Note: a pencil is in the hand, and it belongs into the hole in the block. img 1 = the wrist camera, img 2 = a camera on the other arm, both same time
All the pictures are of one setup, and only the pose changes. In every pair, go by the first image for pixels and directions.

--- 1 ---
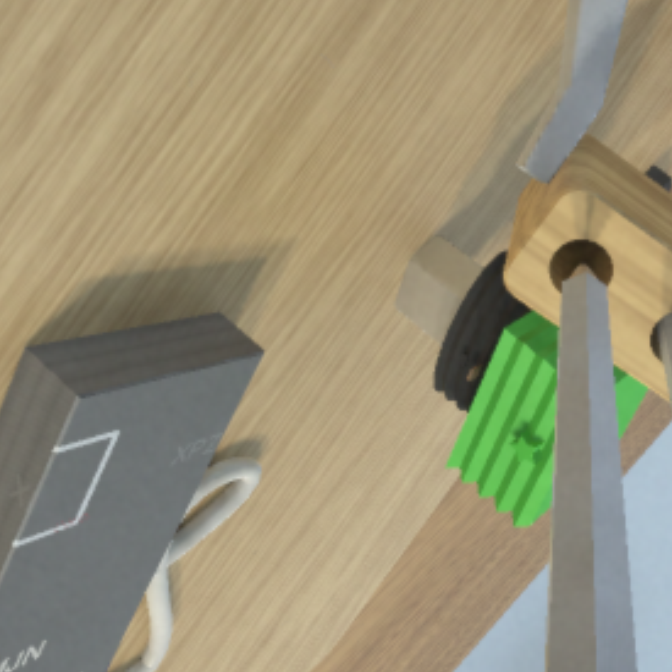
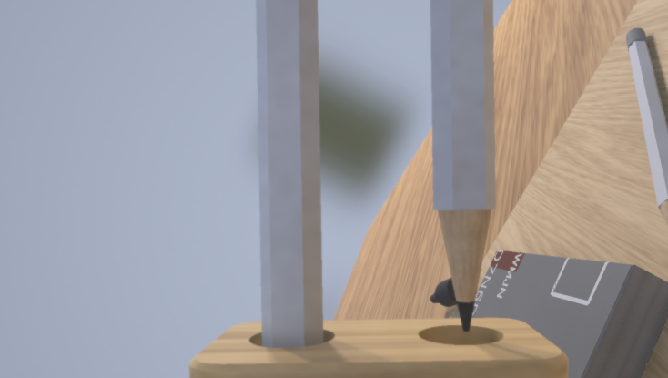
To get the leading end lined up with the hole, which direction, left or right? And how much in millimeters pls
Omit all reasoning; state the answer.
0 mm
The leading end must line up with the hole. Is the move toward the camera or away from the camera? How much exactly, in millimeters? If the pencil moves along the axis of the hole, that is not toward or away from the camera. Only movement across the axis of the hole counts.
Away, 1 mm
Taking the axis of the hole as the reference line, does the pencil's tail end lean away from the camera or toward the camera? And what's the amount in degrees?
0 degrees
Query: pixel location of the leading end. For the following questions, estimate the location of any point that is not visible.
(582, 264)
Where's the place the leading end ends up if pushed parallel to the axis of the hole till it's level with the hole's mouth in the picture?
(582, 263)
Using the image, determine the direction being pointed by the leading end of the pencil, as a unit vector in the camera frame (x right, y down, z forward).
[-0.03, -0.35, 0.94]

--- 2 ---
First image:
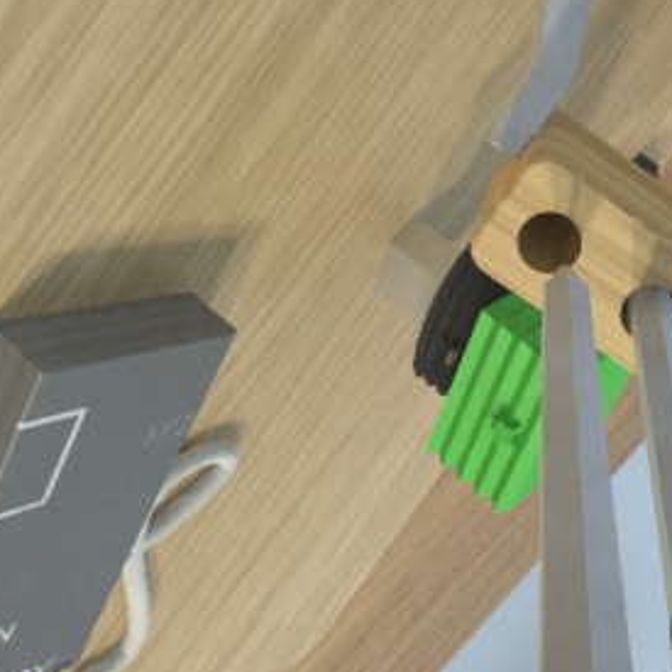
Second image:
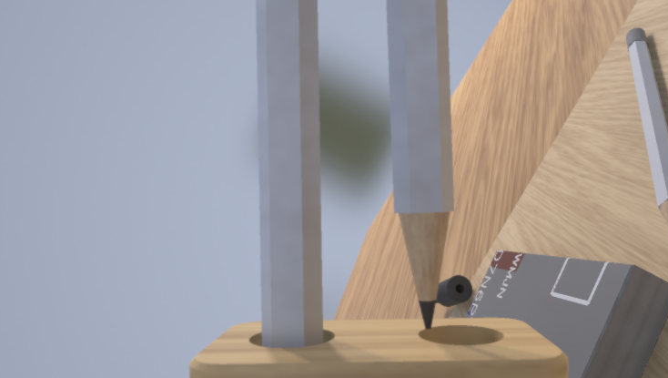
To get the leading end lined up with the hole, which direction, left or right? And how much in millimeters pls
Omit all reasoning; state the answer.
Left, 3 mm
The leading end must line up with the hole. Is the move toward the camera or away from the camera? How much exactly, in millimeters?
Toward, 4 mm
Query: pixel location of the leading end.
(563, 264)
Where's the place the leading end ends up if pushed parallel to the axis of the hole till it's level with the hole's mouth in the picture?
(563, 263)
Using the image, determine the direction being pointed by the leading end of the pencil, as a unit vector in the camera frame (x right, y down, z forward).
[-0.06, -0.35, 0.94]

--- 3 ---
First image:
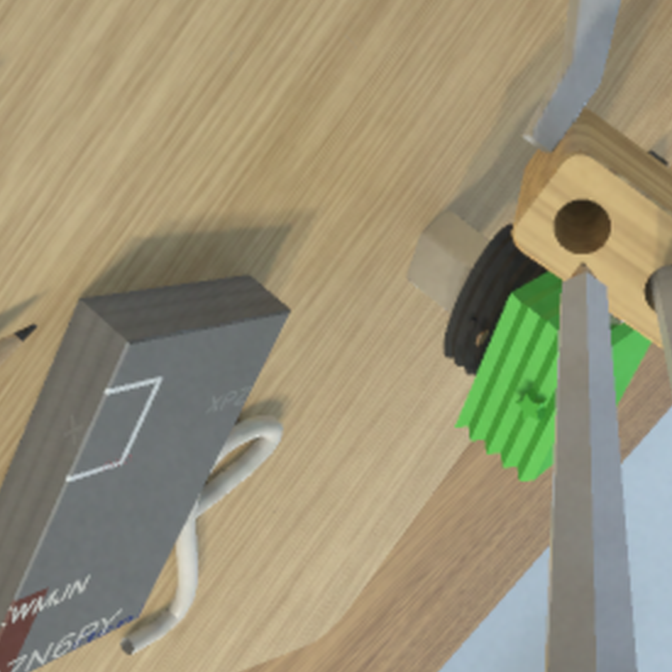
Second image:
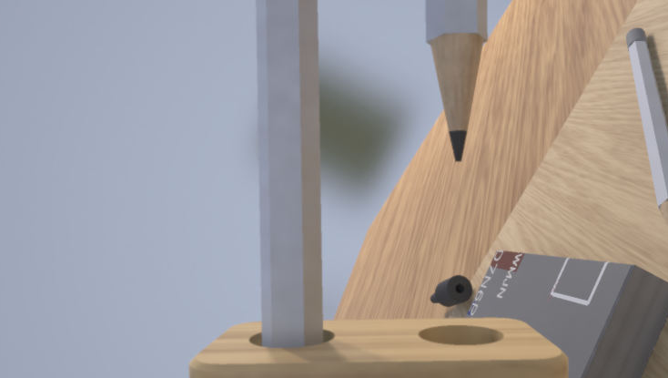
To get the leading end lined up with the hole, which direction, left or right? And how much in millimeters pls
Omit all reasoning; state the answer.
0 mm
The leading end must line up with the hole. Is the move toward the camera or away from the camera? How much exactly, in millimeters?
0 mm
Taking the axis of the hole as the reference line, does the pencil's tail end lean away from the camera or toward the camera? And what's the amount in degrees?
0 degrees
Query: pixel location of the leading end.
(582, 264)
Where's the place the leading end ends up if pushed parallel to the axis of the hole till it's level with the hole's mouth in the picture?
(582, 227)
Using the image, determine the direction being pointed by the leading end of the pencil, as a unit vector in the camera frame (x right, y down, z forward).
[-0.03, -0.35, 0.94]

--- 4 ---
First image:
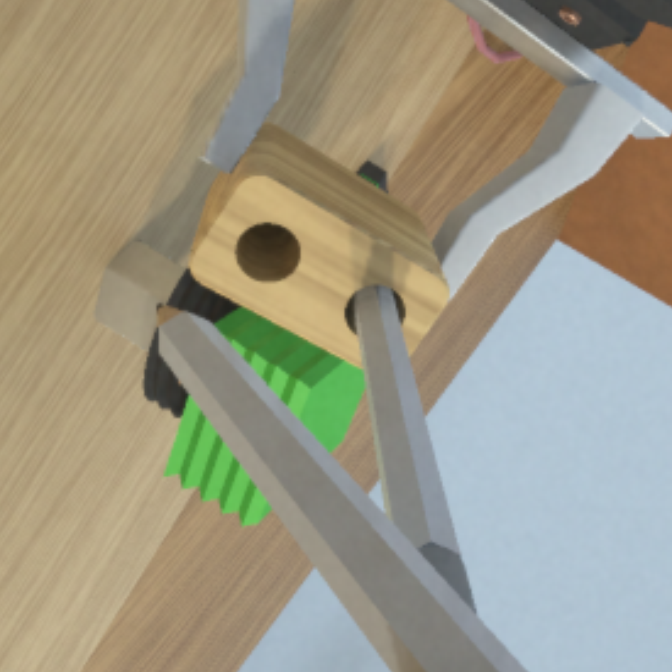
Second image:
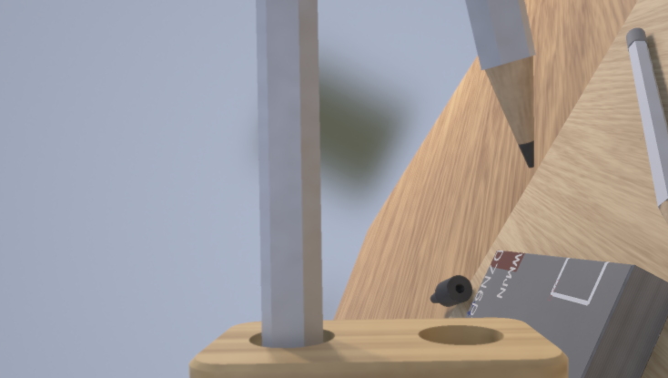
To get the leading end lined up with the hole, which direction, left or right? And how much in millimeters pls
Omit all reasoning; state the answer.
Right, 16 mm
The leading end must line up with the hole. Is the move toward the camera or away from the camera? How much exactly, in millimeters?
Toward, 5 mm
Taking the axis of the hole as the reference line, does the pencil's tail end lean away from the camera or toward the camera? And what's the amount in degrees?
Toward, 6 degrees
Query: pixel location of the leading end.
(159, 305)
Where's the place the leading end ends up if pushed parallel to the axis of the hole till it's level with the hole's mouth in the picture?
(174, 261)
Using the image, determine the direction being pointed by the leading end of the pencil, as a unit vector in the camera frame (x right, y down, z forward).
[-0.57, -0.28, 0.77]

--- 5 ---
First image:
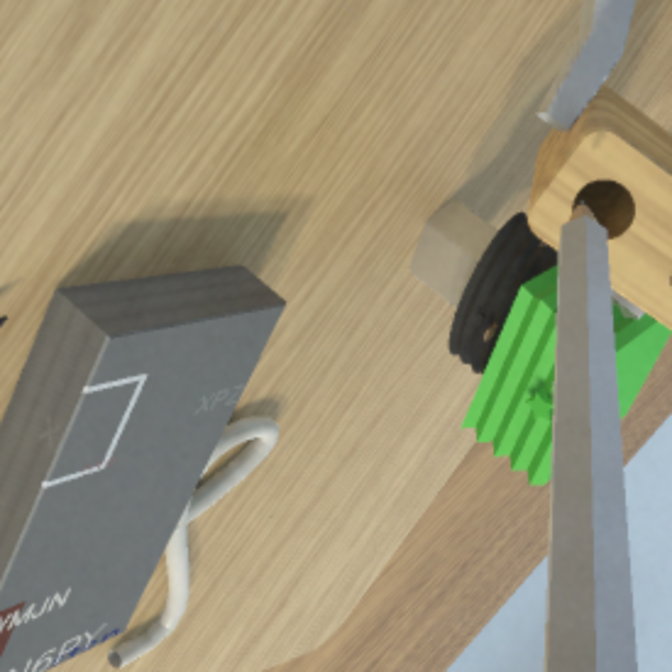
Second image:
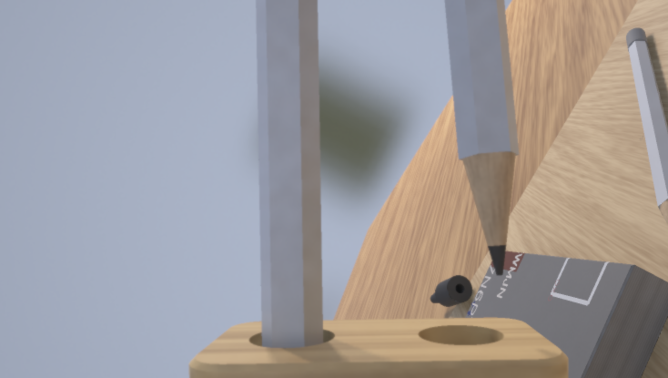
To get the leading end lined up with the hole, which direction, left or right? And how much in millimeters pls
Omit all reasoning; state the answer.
Right, 4 mm
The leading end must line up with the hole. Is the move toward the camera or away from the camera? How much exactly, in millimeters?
Away, 4 mm
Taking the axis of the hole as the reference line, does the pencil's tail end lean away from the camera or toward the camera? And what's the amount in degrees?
Away, 6 degrees
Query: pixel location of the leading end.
(582, 202)
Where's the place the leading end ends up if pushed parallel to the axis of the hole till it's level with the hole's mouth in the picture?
(581, 191)
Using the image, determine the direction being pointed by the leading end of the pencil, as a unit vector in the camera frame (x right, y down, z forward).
[-0.03, -0.44, 0.90]
